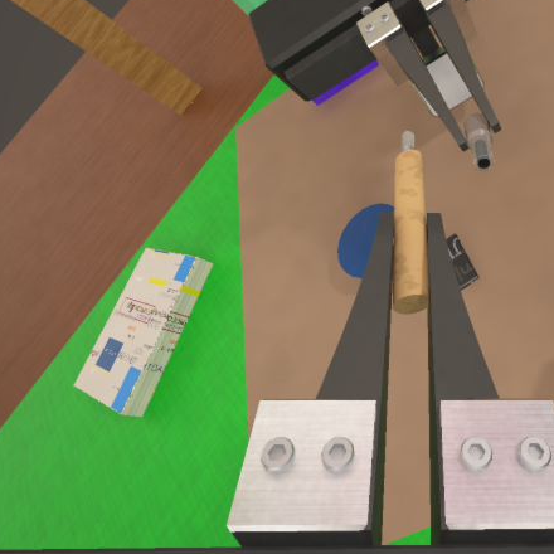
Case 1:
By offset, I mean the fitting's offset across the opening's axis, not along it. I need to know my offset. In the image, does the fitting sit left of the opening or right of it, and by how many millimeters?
Left of it, 26 mm

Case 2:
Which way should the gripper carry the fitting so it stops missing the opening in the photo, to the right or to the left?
It should carry it to the right.

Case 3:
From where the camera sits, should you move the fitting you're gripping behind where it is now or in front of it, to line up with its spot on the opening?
Behind
